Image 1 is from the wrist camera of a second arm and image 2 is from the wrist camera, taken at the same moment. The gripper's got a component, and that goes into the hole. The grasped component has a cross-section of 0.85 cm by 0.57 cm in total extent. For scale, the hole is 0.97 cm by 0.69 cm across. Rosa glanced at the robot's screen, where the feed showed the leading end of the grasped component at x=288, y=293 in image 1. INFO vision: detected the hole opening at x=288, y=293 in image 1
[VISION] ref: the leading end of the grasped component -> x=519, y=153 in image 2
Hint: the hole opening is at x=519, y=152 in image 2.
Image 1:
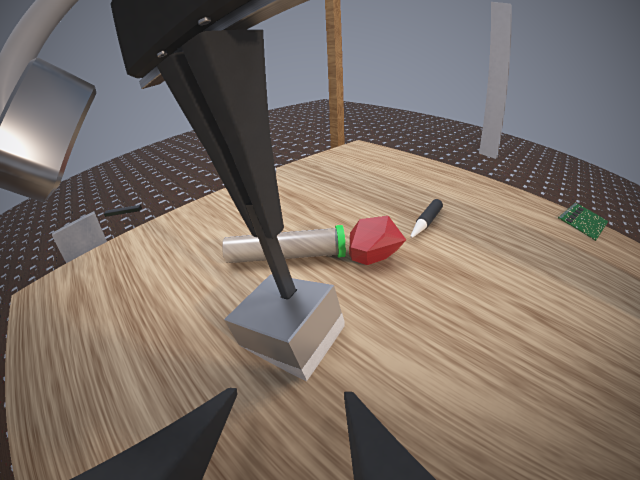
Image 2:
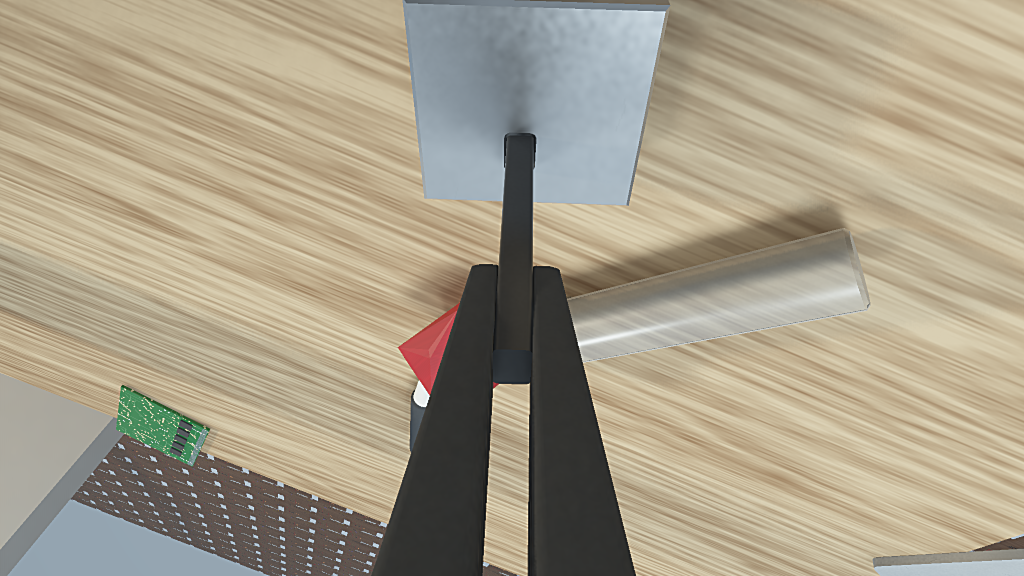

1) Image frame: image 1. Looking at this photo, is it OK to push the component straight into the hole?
Yes. It's lined up and straight, so slide it straight in.
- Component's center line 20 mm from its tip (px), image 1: x=277, y=264
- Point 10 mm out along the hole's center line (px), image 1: x=283, y=279
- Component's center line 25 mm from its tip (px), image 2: x=517, y=226
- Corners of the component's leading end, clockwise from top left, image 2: x=506, y=135, x=533, y=136, x=532, y=170, x=506, y=169
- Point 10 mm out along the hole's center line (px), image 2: x=518, y=179
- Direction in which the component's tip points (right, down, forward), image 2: [0.03, -0.72, 0.70]
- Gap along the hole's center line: 0.2 mm
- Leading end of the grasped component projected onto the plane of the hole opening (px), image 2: x=519, y=152
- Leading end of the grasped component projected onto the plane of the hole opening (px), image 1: x=288, y=293
